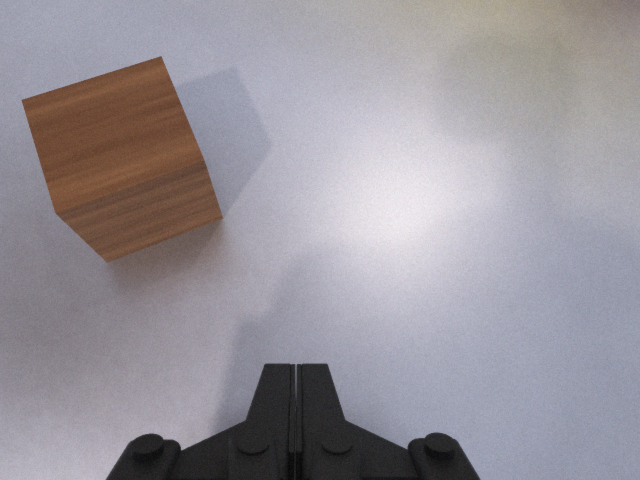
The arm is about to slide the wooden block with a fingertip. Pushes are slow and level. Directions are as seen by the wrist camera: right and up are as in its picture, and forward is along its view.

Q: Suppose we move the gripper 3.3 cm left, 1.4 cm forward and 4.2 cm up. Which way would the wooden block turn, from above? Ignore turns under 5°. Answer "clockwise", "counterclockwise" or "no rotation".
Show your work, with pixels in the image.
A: The push goes from (295, 401) to (156, 202).
In the image, it goes mostly up.
The center of mass is at (132, 165). Projected to the push's height, it's at (135, 170).
The push's line passes through the center of mass.
Pushing up, through the center of mass, slides it with almost no turn.
Answer: no rotation
